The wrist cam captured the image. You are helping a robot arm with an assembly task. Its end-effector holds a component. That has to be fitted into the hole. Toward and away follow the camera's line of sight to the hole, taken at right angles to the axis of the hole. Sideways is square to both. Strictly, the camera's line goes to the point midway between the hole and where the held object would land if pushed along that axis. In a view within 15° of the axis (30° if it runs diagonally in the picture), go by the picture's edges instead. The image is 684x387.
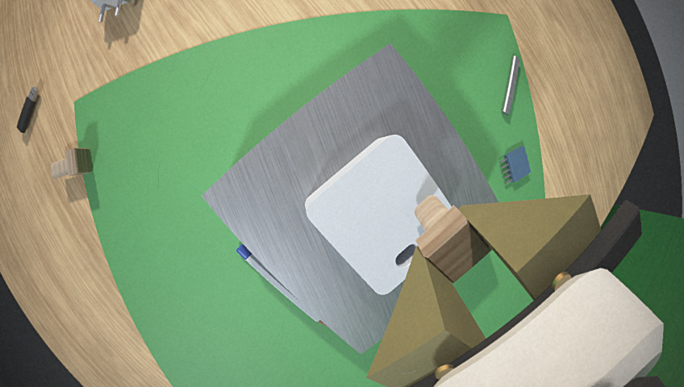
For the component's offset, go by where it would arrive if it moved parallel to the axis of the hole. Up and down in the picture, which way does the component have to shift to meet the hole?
Down

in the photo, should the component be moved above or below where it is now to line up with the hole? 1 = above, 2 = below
2

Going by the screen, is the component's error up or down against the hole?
The error is up on the screen.

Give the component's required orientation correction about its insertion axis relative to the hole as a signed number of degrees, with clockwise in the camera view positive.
8°

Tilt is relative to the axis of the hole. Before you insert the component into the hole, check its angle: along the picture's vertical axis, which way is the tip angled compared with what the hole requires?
Up
